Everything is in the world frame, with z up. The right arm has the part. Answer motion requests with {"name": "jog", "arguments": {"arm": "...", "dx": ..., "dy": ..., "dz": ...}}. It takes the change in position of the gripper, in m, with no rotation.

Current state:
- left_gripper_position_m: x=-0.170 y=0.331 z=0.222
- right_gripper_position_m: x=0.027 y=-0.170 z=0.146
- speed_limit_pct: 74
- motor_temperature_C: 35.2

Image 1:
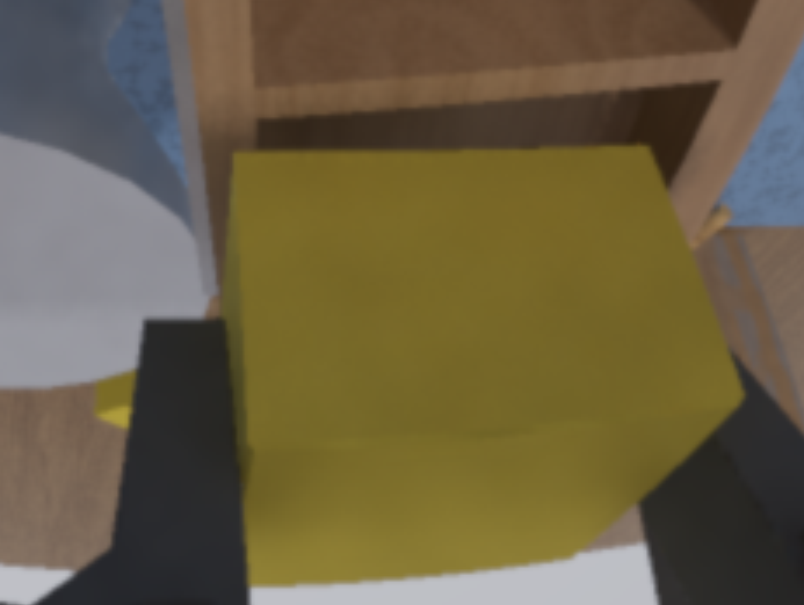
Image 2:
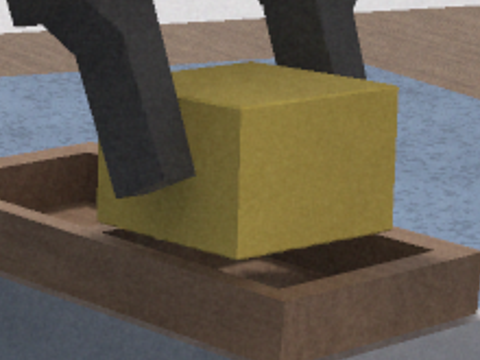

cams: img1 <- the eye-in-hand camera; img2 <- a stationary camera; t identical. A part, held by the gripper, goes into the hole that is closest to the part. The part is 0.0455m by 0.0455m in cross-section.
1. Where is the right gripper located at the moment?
x=0.027 y=-0.170 z=0.146
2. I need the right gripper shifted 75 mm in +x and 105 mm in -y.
{"name": "jog", "arguments": {"arm": "right", "dx": 0.075, "dy": -0.105, "dz": 0.000}}
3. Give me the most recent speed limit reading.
74%
